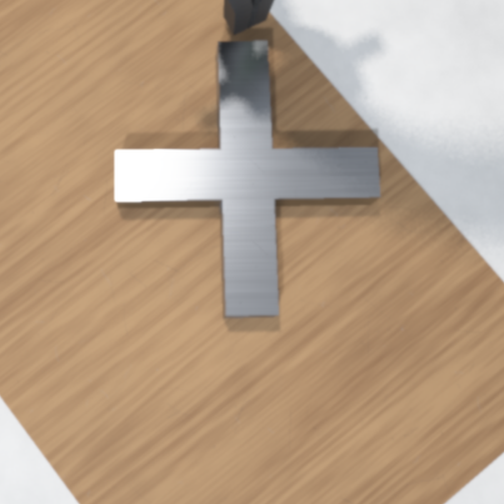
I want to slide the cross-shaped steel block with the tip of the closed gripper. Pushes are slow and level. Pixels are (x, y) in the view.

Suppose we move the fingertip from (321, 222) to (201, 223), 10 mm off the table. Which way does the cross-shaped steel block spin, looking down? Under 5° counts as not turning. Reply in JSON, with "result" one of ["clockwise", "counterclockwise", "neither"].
{"result": "clockwise"}
